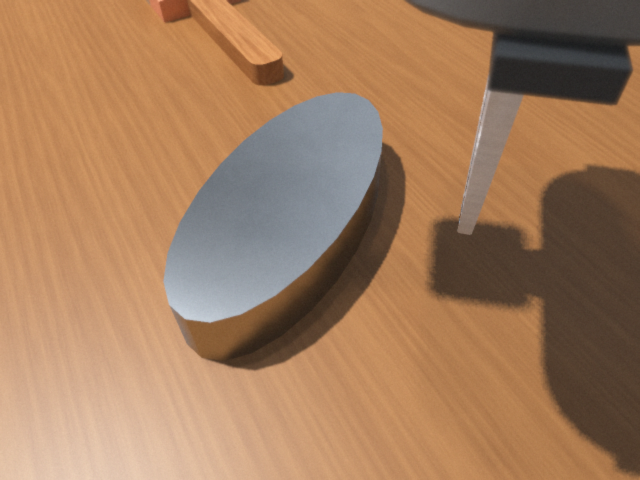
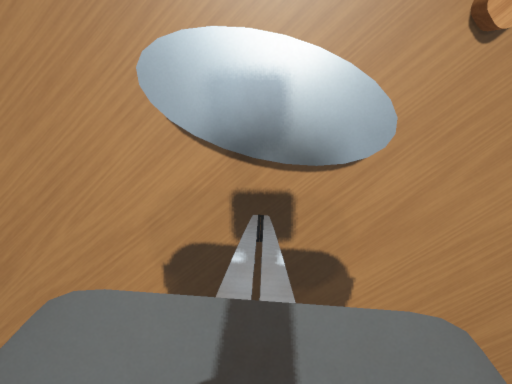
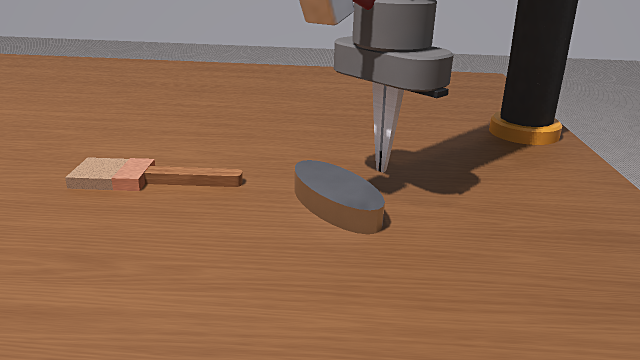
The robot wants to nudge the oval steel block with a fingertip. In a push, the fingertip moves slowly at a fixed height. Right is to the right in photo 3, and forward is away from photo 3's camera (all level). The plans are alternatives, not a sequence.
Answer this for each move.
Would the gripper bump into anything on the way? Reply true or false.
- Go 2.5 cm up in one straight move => false
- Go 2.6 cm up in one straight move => false
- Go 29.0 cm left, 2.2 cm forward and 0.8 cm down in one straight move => true
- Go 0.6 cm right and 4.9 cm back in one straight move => false
